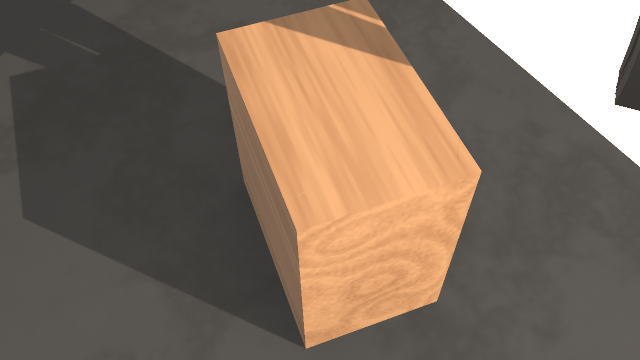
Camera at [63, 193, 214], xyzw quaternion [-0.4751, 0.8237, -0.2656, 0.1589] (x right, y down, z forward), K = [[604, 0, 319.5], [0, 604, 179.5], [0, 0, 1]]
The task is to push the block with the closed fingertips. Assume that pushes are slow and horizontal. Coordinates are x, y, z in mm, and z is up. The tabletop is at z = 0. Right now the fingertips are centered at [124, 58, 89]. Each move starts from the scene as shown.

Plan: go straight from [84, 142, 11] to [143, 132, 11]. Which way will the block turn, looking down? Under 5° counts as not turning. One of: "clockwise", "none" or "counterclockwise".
none

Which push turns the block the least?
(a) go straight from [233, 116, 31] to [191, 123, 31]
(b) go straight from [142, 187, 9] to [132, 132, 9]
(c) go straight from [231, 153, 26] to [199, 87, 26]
(a)

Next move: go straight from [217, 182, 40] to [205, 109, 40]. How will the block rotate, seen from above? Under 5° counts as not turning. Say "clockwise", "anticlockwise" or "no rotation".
clockwise
